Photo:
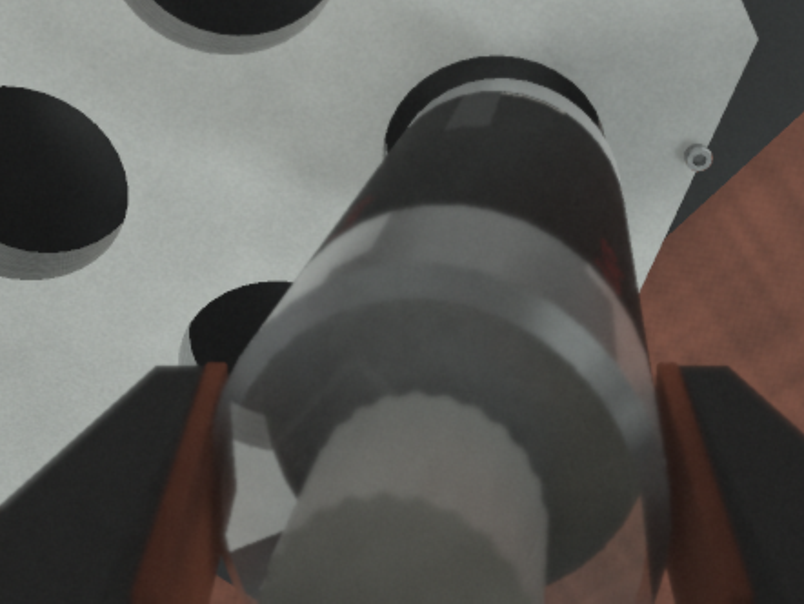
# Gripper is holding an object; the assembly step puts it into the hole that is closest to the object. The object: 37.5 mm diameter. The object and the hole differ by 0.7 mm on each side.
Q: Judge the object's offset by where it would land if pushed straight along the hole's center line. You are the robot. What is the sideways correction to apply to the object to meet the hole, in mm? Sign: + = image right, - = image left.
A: -1.1 mm
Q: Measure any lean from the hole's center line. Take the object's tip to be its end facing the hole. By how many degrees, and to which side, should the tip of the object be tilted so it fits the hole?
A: 7° to the left
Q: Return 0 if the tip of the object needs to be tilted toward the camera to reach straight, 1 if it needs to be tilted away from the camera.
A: 0
